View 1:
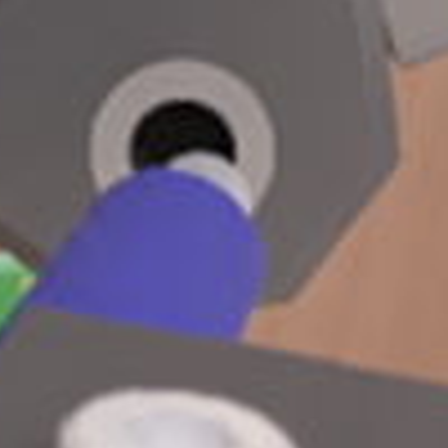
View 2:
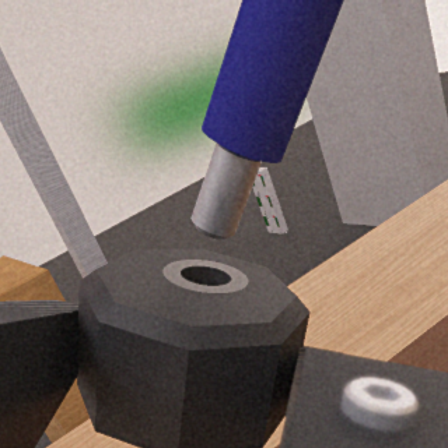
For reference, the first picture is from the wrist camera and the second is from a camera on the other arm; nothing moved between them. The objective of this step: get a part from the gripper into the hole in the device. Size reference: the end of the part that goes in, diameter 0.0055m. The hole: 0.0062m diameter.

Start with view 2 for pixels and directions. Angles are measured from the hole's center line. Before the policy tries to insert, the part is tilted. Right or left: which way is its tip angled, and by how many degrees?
Left, 12 degrees
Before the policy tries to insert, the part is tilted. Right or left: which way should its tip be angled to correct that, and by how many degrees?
Right, 12 degrees
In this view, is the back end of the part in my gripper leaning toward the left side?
No
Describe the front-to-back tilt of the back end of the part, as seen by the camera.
Leaning toward the camera
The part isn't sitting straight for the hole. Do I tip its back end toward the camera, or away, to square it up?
Away
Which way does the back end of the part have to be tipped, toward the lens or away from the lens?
Away from the lens
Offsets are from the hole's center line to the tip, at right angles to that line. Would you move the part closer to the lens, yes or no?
Yes
